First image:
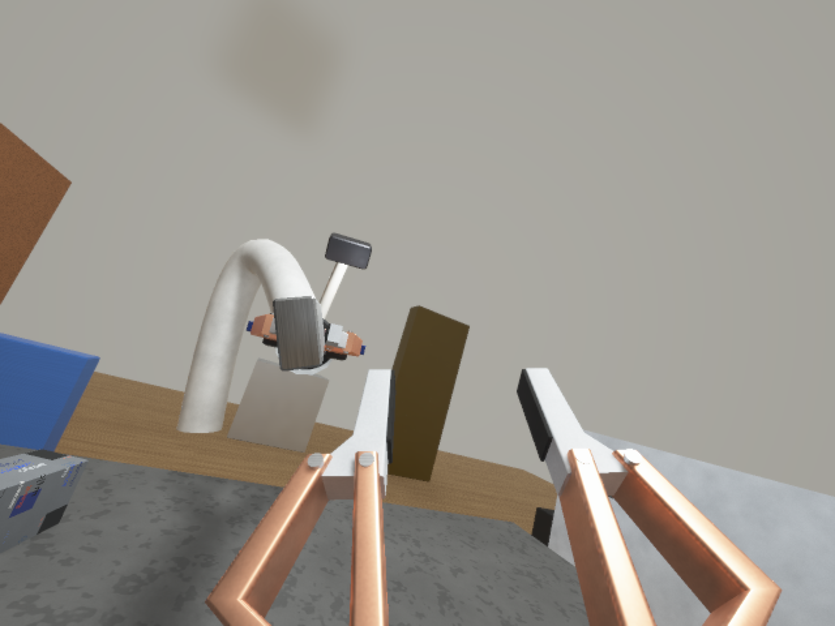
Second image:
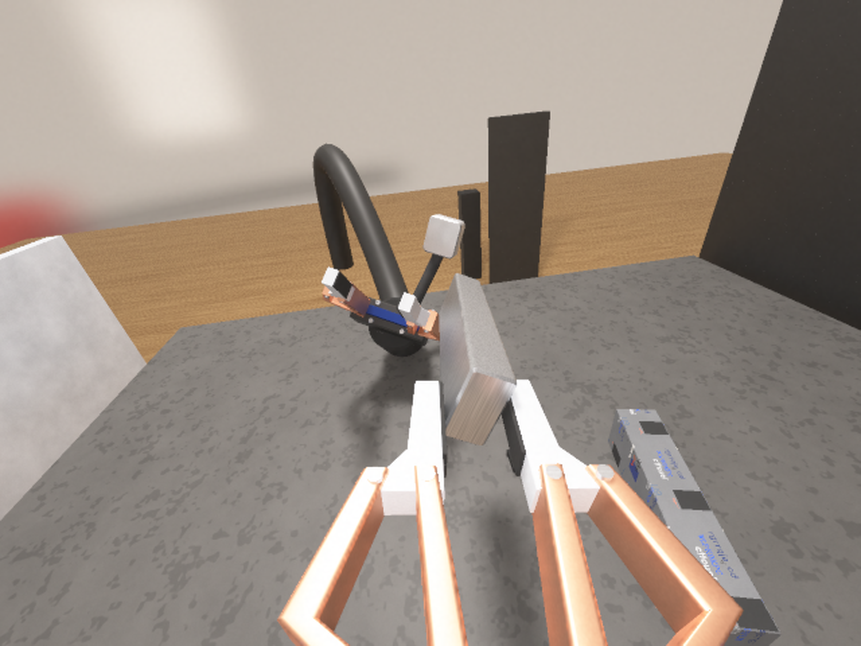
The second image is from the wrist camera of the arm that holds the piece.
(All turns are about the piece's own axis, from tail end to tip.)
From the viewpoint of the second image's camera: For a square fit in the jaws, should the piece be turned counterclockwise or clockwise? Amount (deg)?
20° counterclockwise
